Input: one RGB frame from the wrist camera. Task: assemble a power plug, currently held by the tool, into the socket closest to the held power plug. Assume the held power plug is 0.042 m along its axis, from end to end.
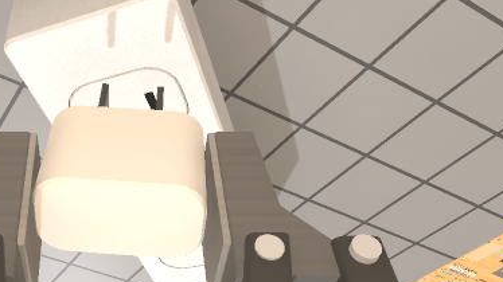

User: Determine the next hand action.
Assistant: Swing the power plug's rear end 4° right and 10° farther from the camera, pivoting on its leading end. Roll it 21° counterclockwise, as seen from its rear end. Move the power plug 1.0 mm left and 10.5 mm farther from the camera. Then guide it straight in.
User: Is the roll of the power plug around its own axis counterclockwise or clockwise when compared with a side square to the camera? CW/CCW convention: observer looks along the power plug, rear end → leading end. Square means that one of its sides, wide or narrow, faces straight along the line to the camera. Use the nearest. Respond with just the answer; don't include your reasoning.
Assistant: counterclockwise
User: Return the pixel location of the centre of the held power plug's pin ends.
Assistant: (132, 95)
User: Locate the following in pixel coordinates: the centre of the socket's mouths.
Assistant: (128, 108)
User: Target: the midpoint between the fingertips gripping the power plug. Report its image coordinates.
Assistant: (121, 167)
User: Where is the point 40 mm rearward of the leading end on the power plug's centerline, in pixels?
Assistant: (119, 212)
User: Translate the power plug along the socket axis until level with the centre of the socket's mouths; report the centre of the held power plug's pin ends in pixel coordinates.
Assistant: (132, 77)
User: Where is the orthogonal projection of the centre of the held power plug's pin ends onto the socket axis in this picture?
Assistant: (128, 127)
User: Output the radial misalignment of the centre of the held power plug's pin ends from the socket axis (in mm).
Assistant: 10.5 mm
